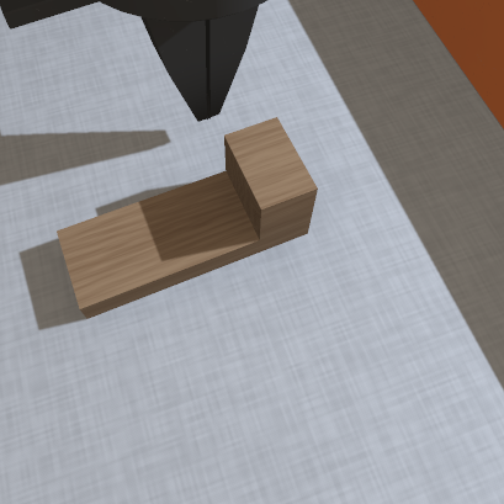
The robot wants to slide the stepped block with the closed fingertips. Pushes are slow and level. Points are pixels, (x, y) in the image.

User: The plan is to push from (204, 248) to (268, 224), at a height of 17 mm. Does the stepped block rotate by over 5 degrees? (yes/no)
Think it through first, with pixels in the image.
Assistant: In the image, it goes mostly right.
The center of mass is at (212, 215). Projected to the push's height, it's at (211, 209).
The push's line passes below the center of mass.
Pushing right, below the center of mass, turns it counterclockwise.
Answer: yes
